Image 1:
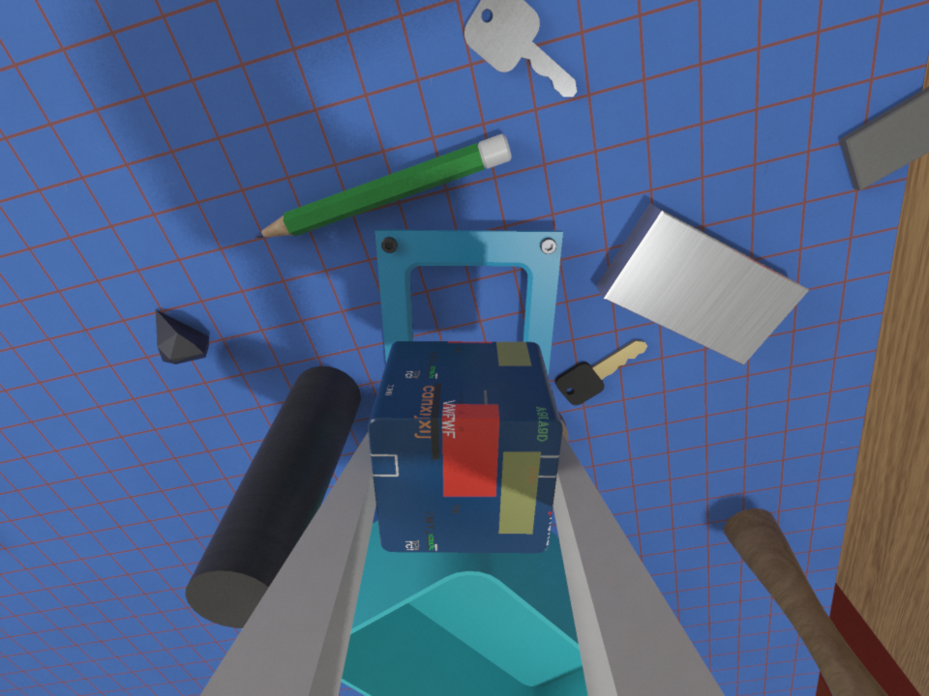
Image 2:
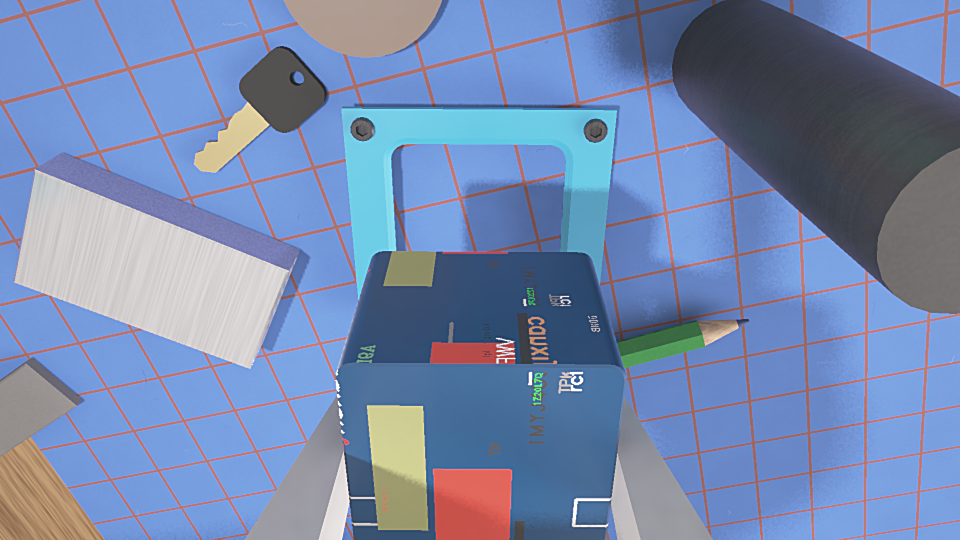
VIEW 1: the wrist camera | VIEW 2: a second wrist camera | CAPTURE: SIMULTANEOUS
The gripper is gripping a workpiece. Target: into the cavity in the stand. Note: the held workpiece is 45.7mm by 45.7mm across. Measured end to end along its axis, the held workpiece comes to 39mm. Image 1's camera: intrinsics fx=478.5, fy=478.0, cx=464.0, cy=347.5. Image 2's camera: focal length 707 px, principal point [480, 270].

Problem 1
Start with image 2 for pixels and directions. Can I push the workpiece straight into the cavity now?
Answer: Yes. It's lined up and straight, so guide it straight in.

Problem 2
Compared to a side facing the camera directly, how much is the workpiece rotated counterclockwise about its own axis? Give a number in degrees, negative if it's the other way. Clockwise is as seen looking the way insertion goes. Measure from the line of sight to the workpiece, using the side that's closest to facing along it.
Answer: 0
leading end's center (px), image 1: [465, 403]
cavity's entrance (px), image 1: [468, 321]
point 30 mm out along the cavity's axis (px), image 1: [468, 354]
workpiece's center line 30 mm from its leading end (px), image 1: [464, 467]
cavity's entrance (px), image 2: [478, 226]
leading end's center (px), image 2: [481, 344]
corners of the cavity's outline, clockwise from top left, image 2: [389, 145], [567, 146], [557, 299], [398, 298]
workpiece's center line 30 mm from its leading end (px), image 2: [480, 437]
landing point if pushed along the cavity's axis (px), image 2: [481, 225]
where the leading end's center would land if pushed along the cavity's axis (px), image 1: [465, 321]
